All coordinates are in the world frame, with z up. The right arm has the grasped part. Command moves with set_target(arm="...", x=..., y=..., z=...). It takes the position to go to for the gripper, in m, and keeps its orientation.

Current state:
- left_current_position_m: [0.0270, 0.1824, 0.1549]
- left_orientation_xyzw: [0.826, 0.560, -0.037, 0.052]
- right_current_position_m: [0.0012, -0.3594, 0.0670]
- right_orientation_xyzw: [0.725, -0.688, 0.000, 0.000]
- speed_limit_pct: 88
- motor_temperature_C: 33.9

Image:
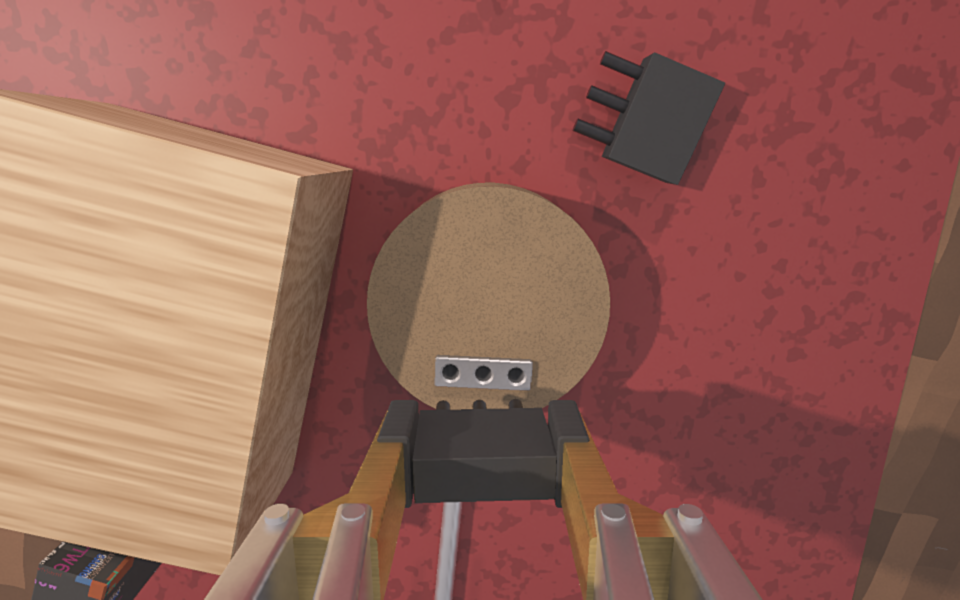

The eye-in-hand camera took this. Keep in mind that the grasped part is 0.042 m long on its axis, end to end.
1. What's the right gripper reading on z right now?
0.0670
